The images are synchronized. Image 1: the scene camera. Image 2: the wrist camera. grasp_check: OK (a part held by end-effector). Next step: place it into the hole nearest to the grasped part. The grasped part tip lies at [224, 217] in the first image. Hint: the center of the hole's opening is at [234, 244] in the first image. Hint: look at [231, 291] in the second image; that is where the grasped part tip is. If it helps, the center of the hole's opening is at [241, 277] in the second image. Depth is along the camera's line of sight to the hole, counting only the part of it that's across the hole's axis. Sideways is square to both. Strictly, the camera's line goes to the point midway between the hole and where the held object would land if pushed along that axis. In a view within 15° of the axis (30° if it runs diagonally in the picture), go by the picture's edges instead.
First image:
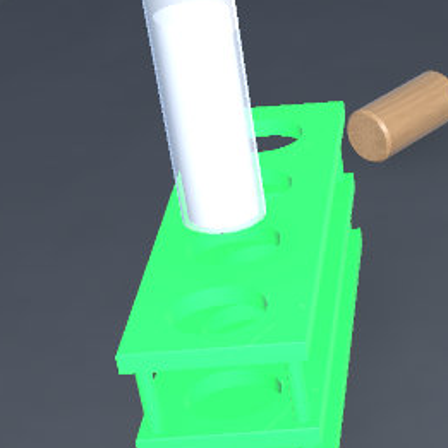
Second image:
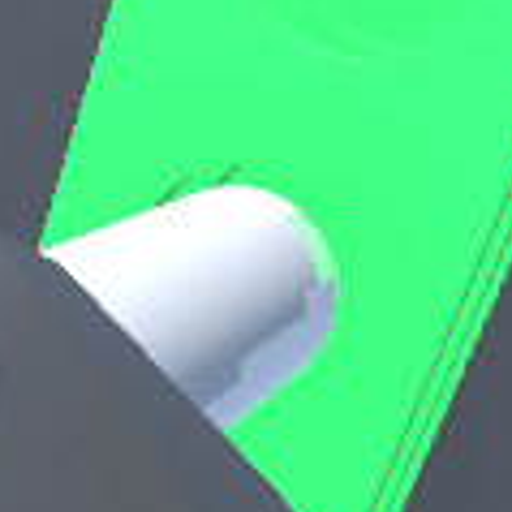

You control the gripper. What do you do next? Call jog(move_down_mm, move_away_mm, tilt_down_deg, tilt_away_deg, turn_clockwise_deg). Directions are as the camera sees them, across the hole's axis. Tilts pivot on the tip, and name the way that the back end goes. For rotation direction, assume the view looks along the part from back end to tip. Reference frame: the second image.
jog(-1.1, 1.0, 0, -1, 0)
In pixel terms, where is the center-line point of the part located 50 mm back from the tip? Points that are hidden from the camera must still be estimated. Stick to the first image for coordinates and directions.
[200, 69]
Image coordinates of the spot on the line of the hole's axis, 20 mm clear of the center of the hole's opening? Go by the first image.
[224, 188]
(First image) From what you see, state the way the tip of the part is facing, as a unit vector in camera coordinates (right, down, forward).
[0.05, 0.83, 0.55]
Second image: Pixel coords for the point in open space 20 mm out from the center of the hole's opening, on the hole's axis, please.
[197, 302]
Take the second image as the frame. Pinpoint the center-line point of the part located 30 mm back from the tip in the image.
[155, 335]
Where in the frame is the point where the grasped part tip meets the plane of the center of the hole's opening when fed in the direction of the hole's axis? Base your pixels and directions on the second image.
[251, 280]
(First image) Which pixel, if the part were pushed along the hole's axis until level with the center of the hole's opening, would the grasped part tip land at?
[229, 244]
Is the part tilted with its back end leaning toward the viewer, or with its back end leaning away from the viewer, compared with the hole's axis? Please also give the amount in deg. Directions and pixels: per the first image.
0 degrees
